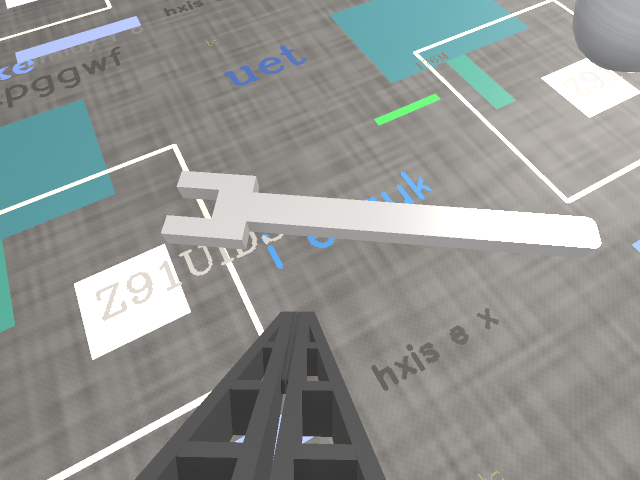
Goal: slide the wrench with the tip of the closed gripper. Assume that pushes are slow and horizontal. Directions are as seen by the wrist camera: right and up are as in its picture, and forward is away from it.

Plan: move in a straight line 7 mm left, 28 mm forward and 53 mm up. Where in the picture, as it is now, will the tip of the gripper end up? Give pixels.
(286, 175)

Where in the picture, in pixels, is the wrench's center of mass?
(357, 220)

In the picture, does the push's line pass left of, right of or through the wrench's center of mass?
Left of it

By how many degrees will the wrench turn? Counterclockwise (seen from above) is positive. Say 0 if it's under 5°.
-17

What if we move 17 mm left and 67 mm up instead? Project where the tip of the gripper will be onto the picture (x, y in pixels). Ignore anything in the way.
(247, 120)

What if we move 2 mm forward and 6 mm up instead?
(298, 299)
